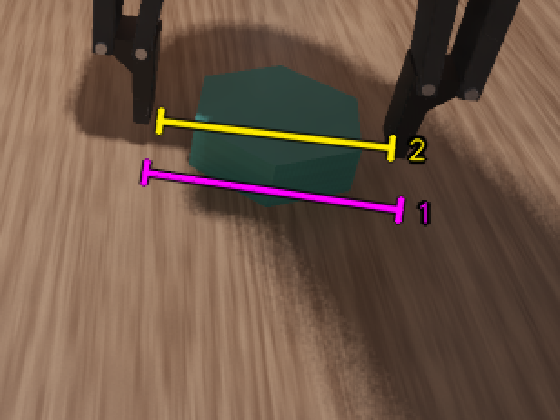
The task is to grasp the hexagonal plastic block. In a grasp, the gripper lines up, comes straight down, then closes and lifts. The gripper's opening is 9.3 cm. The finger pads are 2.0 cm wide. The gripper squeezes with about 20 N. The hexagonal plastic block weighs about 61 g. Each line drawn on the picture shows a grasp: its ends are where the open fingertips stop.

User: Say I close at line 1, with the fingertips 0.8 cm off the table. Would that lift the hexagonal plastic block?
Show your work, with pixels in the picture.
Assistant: Open fingertips: (145, 172) and (399, 210)
Way in: clear.
The fingers overlap it by 1.2 cm from their tips.
They meet a corner or a slope.
That's too steep for friction to hold.
Answer: No
